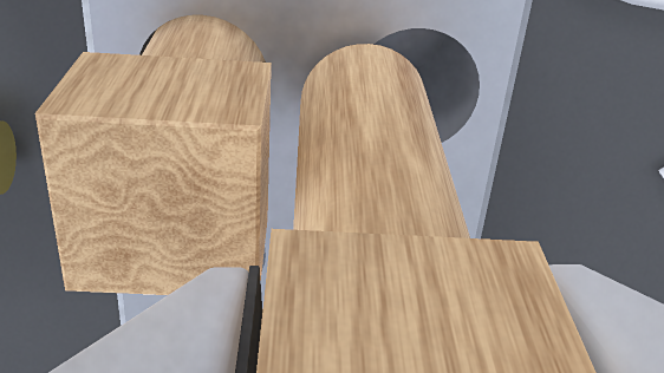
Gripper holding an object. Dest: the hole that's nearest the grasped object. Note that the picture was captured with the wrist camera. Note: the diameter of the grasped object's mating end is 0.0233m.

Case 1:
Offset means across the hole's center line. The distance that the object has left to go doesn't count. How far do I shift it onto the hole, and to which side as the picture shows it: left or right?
9.7 mm to the right
